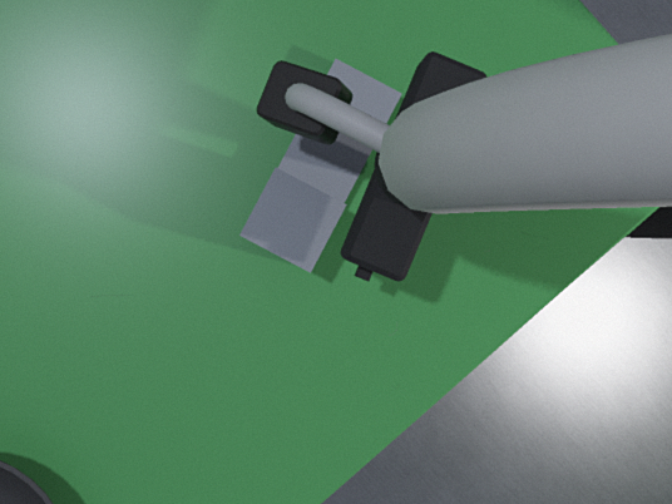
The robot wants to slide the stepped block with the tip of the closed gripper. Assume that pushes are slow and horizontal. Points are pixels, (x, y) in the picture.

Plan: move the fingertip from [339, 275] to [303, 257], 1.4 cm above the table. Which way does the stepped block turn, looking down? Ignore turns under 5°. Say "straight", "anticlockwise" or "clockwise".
clockwise
